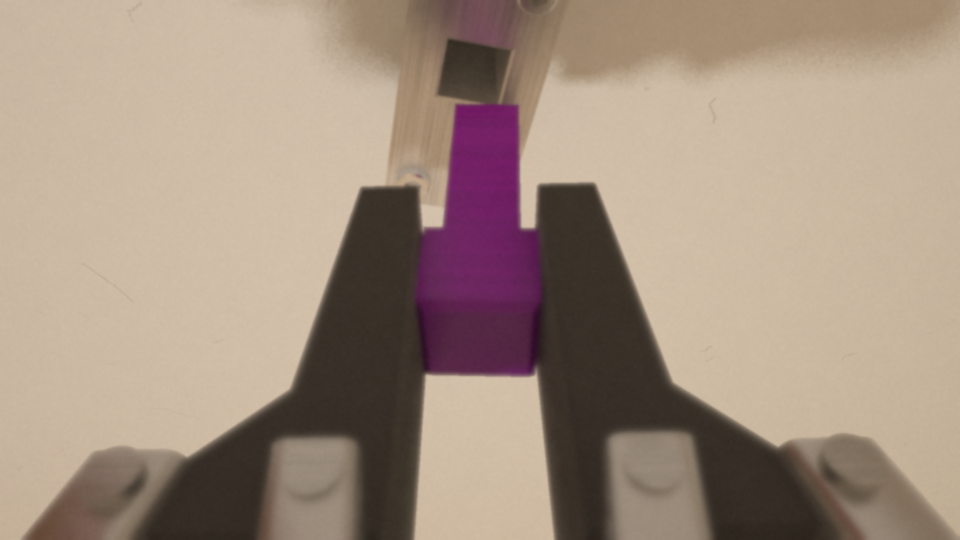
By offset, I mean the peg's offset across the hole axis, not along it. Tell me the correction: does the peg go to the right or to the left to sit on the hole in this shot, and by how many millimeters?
To the left, 2.2 millimeters
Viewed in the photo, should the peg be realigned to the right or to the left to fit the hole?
Left
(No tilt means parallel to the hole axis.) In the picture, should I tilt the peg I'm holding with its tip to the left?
Yes
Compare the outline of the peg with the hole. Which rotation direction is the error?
Counterclockwise
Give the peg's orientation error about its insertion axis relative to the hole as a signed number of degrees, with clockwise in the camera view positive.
-12°
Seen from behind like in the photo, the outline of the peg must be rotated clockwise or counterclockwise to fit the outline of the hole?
clockwise
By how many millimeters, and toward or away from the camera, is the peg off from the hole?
6.8 mm away from the camera.
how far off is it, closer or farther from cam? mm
farther, 6.8 mm
